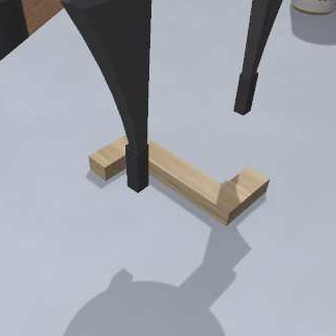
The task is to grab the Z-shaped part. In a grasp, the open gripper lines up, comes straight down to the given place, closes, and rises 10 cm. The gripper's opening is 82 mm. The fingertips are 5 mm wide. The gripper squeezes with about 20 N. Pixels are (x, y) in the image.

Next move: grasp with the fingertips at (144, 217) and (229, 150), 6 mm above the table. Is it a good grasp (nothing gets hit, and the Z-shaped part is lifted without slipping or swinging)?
Yes.
